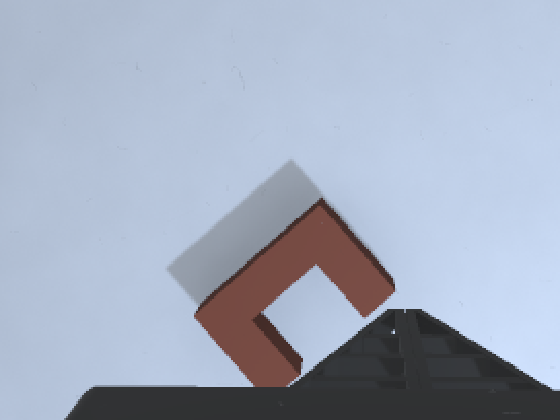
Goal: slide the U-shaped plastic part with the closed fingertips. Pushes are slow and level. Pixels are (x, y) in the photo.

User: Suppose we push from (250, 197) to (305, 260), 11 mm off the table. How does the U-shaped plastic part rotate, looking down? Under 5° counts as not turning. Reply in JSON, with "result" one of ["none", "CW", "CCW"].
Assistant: {"result": "CW"}
